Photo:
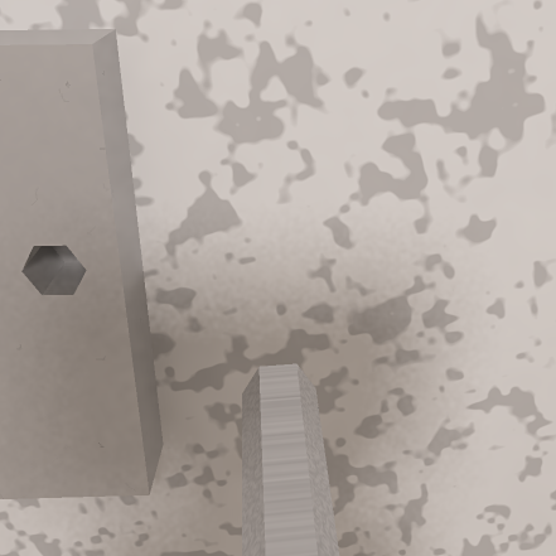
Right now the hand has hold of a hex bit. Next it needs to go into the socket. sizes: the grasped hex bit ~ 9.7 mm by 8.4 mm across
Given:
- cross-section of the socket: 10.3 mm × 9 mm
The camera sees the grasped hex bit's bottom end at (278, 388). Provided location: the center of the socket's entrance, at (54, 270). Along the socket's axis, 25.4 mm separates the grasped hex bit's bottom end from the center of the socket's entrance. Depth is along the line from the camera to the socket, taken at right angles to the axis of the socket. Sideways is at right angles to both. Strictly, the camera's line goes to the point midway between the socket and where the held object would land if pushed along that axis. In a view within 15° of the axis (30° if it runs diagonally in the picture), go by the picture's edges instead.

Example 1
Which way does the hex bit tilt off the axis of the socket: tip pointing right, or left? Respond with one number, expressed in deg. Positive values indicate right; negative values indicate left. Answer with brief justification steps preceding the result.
Tip at (278, 388)
20 mm back along its center line: (287, 513)
If it were straight, that would be at (271, 508)
The difference has a component of 17.8 px right
At about 9.21 px/mm, that's 17.8 / 9.21 = 1.9 mm
Its back end leans asin(1.9 / 20) = 5° that way, so its tip points left
=> -5
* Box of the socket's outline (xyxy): [23, 245, 84, 295]
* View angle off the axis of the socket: 34 degrees
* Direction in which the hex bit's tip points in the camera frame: [-0.12, -0.40, 0.91]
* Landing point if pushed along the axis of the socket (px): (285, 290)
